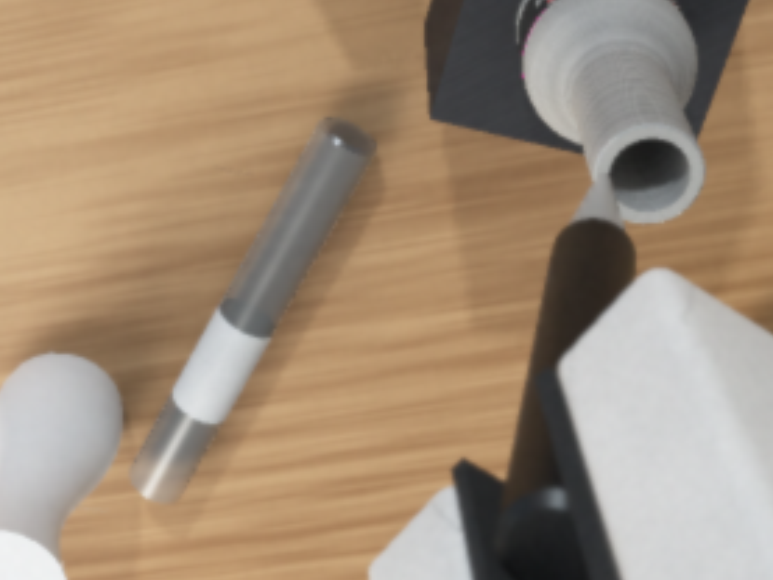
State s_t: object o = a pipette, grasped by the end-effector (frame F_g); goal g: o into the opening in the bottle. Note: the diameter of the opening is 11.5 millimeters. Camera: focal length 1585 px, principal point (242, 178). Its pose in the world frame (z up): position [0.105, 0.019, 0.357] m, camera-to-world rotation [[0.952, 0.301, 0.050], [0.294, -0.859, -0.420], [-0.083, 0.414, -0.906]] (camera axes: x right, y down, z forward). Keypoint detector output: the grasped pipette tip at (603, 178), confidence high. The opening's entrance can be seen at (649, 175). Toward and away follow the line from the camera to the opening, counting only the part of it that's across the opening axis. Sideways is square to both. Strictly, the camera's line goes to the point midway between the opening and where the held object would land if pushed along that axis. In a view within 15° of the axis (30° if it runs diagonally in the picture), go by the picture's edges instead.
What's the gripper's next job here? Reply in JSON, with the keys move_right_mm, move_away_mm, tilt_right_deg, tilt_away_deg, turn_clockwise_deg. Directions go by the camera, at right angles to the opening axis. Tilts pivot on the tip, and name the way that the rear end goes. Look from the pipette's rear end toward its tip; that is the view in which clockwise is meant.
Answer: {"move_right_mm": 5.9, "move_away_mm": 8.9, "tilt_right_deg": 6, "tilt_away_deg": 10, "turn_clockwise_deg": 0}
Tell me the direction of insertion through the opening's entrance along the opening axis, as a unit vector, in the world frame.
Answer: [0.00, 0.00, -1.00]
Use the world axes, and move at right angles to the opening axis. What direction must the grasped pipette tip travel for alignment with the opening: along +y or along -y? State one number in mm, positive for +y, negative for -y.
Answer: -3.2
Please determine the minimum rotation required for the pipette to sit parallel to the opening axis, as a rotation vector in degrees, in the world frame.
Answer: [3, 11, 0]
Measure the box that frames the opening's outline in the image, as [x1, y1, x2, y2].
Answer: [608, 138, 691, 211]
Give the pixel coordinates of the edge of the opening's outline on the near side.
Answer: (638, 140)
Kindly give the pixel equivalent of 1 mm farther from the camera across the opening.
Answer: 6.4
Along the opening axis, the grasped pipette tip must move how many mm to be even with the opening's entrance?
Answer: 14.9 mm
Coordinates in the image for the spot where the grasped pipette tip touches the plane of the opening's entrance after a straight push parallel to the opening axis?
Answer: (590, 134)
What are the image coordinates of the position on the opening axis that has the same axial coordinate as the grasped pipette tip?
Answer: (666, 221)
